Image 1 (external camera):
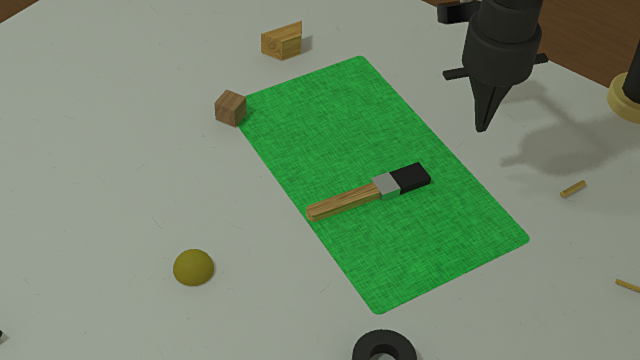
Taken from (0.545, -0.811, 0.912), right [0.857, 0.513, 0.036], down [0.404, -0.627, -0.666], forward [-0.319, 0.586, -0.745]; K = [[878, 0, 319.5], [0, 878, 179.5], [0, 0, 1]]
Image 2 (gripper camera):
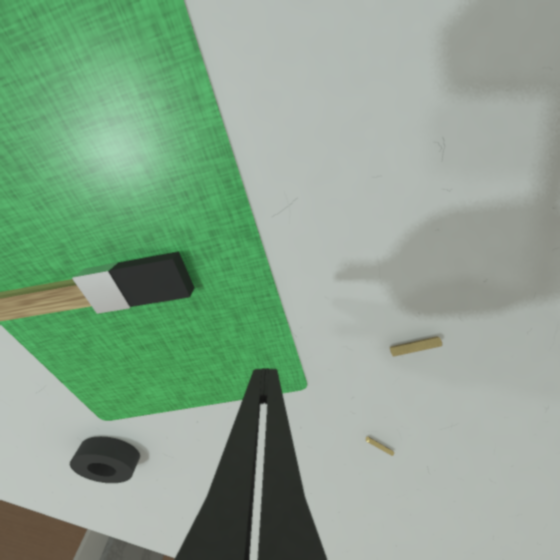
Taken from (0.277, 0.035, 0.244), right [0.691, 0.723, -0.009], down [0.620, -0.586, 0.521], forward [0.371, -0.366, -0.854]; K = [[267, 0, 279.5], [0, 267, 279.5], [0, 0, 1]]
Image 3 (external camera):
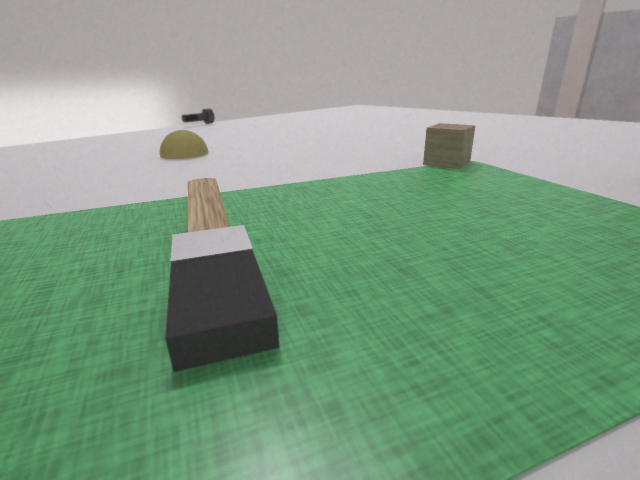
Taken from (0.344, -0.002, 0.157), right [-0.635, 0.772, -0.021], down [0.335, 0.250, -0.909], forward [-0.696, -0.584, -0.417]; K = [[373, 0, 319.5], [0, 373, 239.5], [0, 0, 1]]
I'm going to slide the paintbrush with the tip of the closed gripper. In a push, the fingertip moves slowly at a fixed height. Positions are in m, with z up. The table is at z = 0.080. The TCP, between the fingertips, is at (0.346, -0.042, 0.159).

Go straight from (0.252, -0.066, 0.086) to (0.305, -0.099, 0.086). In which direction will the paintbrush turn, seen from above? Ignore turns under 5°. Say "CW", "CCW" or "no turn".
CW
